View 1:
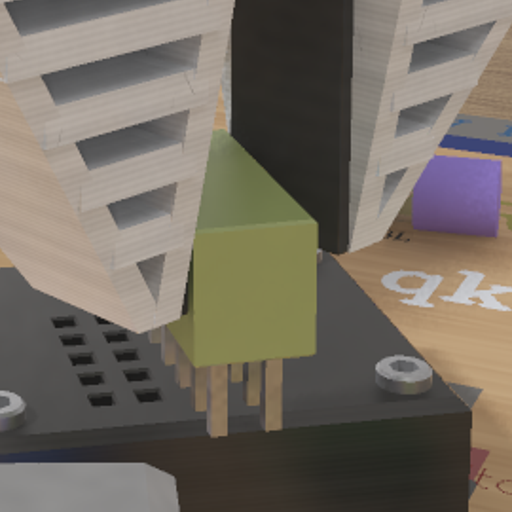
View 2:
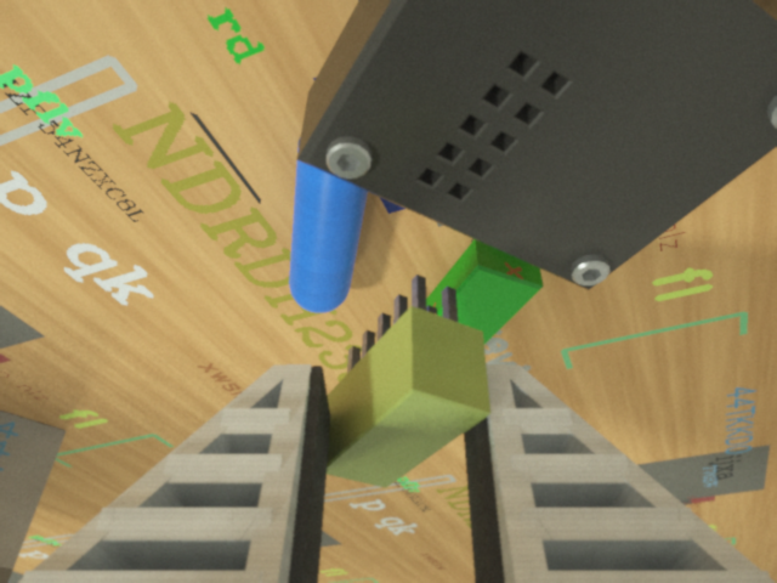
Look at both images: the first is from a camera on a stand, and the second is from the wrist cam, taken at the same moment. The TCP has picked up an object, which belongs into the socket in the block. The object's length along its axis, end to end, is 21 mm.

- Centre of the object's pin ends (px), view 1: (210, 380)
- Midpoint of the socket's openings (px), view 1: (105, 356)
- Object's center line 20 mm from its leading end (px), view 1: (211, 182)
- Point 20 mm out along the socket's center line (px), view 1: (104, 186)
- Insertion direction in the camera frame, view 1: [0.02, 0.98, 0.22]
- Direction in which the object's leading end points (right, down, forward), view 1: [0.02, 0.98, 0.22]
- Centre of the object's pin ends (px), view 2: (398, 321)
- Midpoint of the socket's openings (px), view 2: (488, 135)
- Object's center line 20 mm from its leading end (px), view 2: (397, 441)
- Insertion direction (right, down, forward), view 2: [0.00, -0.76, 0.65]
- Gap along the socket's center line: 10 mm
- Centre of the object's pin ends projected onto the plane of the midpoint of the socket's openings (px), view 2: (399, 270)
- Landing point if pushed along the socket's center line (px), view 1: (209, 481)

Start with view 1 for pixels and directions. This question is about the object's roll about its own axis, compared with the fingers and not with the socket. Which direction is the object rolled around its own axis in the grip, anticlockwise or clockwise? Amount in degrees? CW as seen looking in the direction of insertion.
Clockwise, 30 degrees

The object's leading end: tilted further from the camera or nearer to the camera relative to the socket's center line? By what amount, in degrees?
0 degrees

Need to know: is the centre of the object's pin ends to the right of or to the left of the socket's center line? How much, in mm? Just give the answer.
Right, 11 mm

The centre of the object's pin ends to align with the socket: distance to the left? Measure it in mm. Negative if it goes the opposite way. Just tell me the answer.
11

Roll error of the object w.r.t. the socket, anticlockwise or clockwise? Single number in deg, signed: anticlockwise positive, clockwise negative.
1

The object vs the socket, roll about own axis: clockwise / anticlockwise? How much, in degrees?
Anticlockwise, 1 degree

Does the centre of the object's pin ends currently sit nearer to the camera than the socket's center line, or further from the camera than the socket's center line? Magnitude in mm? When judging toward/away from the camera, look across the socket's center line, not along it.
Nearer, 27 mm

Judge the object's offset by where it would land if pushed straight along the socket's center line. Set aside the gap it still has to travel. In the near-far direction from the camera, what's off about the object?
It's too near the camera.
